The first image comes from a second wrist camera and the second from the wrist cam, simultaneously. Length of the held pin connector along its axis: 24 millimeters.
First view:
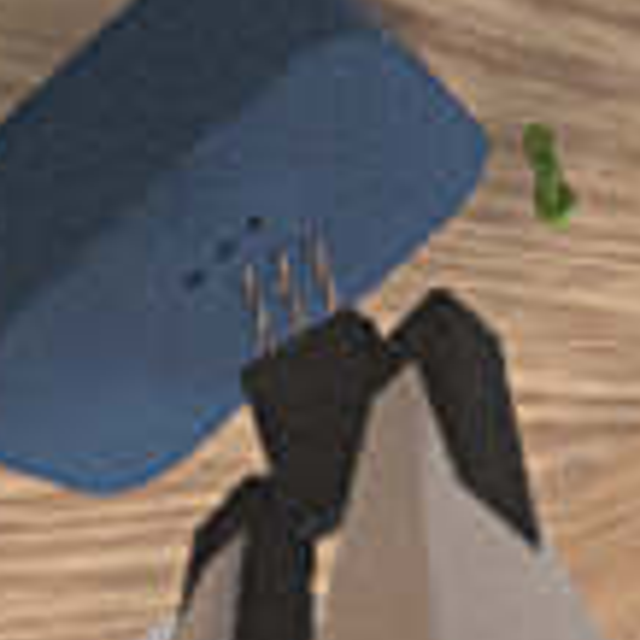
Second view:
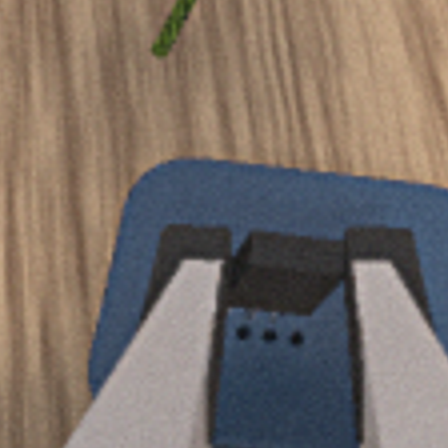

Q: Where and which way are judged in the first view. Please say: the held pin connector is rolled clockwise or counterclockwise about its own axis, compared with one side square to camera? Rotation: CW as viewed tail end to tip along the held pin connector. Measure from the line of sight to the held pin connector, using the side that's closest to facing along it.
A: Counterclockwise

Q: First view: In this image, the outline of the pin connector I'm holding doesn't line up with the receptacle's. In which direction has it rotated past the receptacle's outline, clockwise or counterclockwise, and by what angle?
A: Counterclockwise, 6.8°.
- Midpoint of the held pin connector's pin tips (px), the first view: (275,253)
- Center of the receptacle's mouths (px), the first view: (226,251)
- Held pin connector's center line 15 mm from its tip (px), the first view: (326,406)
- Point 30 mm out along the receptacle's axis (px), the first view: (426,516)
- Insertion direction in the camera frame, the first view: [-0.56, -0.66, 0.50]
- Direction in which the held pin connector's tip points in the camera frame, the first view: [-0.31, -0.80, 0.52]
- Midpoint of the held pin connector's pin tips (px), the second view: (247,316)
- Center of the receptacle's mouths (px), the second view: (269,335)
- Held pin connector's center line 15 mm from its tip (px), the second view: (278,278)
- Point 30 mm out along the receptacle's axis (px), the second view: (268,229)
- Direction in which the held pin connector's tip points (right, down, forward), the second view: [-0.29, 0.49, 0.82]
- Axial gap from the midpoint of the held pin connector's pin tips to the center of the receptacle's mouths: 2.8 mm
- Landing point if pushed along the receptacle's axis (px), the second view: (248,325)
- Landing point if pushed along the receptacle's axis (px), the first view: (257,230)
